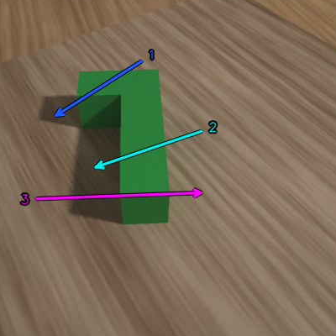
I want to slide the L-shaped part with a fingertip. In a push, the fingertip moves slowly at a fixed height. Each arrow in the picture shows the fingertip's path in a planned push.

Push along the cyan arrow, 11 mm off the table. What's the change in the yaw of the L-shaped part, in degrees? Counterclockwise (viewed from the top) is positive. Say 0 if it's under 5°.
-45

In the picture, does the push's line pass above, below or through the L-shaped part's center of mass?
Below it

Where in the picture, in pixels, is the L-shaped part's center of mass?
(132, 129)

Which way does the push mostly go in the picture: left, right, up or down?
left

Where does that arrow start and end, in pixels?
From (201, 131) to (96, 167)
